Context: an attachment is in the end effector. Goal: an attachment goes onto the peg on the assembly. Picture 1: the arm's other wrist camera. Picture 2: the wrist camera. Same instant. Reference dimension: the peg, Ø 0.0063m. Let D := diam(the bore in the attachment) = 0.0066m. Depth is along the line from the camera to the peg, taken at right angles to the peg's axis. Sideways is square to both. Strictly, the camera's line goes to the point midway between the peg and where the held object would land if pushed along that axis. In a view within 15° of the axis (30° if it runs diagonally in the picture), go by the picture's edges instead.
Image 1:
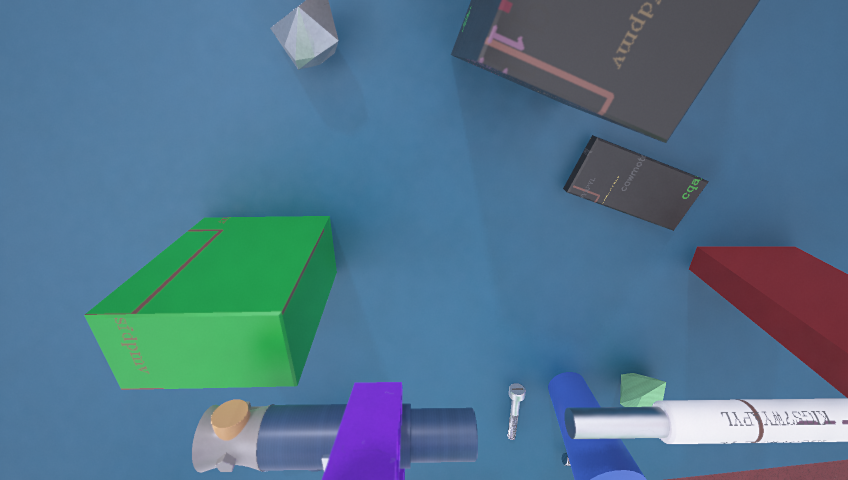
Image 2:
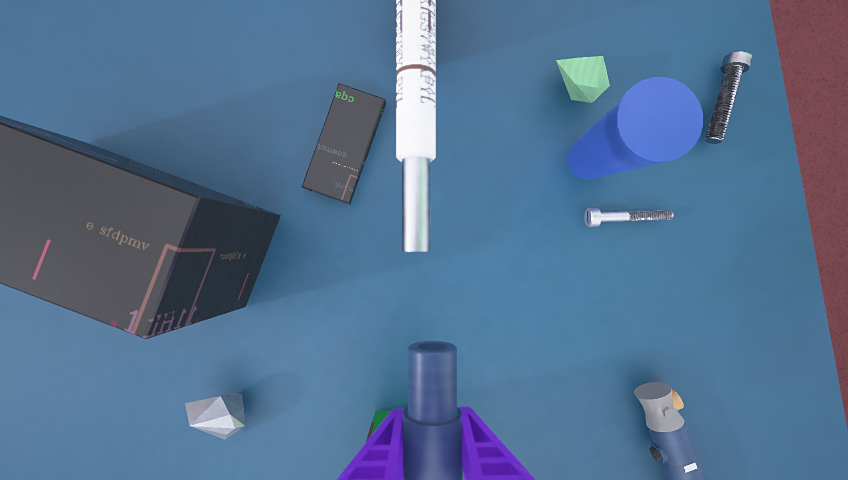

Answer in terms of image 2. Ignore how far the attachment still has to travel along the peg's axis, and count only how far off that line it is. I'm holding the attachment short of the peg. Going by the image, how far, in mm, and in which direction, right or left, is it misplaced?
4 mm, right
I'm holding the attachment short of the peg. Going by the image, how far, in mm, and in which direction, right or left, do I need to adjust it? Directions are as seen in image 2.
4 mm, left
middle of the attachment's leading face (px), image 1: [474, 433]
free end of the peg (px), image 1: [569, 423]
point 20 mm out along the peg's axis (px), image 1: [479, 424]
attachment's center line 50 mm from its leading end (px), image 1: [249, 436]
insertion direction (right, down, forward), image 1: [1.00, 0.00, 0.02]
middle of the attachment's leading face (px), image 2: [432, 346]
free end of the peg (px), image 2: [416, 251]
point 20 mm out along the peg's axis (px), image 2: [416, 342]
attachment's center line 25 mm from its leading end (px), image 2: [432, 461]
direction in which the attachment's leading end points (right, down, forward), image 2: [0.00, -1.00, 0.02]
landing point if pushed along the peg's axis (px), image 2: [432, 251]
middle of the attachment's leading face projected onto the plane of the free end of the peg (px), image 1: [566, 432]
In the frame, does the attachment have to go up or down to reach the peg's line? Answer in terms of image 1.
It has to go up in the frame.
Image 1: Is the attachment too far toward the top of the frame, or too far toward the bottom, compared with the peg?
Too far toward the bottom
